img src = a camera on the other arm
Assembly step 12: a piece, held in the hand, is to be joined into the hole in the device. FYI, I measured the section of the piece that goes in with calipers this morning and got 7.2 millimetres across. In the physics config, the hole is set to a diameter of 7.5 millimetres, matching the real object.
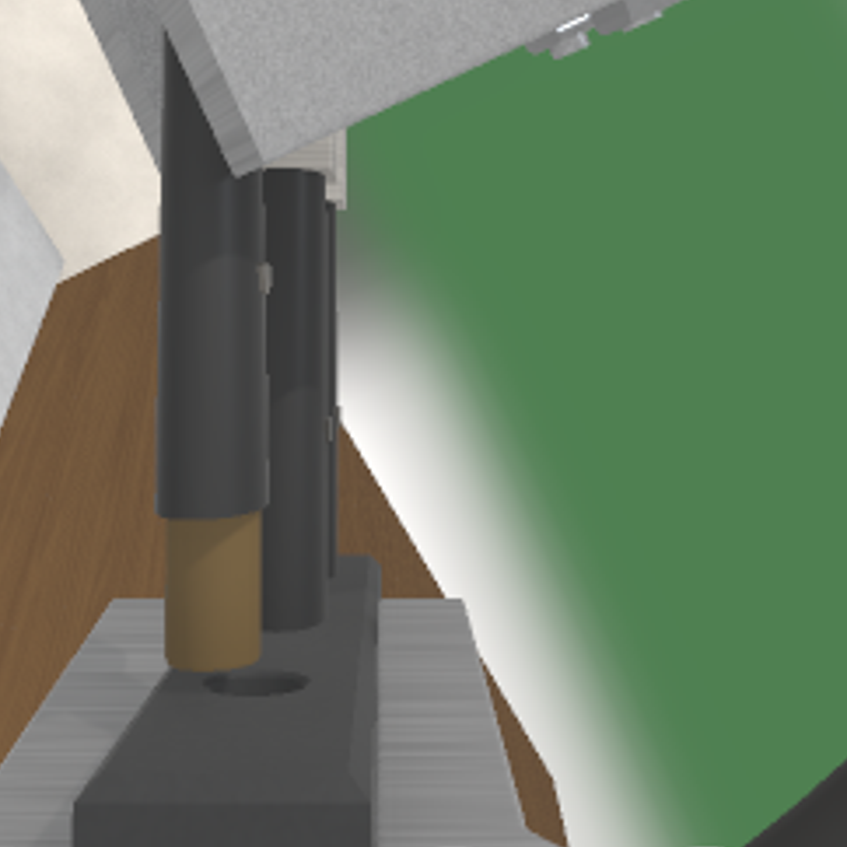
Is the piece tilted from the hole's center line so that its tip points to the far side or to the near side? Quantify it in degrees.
far side, 1 degree

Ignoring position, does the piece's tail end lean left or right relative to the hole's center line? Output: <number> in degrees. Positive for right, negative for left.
-1

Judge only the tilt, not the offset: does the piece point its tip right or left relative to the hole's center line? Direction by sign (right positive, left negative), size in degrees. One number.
1
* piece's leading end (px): (213, 660)
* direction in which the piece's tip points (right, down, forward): [0.02, 0.99, -0.17]
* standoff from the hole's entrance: 2 mm
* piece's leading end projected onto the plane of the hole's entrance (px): (212, 686)
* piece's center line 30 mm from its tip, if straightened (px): (222, 258)
